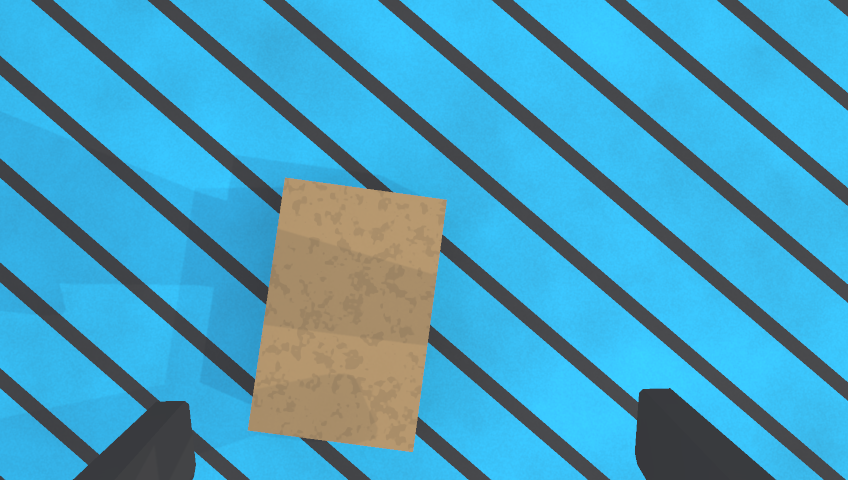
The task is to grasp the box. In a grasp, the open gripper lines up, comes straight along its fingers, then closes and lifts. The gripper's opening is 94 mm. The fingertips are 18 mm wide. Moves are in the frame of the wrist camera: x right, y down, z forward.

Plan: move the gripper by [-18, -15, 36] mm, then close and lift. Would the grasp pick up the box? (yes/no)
no

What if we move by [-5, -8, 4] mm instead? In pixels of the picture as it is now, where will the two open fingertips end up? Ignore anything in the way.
[176, 391] and [607, 380]

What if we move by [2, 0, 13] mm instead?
[222, 415] and [622, 405]

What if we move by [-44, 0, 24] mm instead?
[57, 402] and [430, 393]

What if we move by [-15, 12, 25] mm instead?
[174, 450] and [543, 440]
